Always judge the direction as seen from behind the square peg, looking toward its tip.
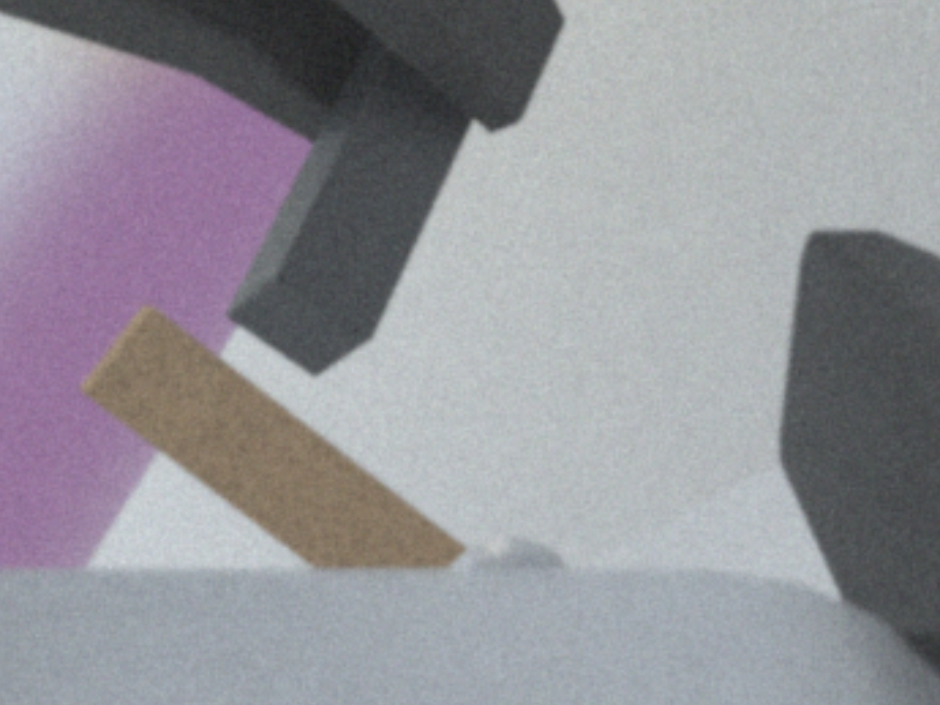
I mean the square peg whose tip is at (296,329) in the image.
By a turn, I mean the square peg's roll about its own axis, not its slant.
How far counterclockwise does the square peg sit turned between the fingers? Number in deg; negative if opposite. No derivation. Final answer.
-13
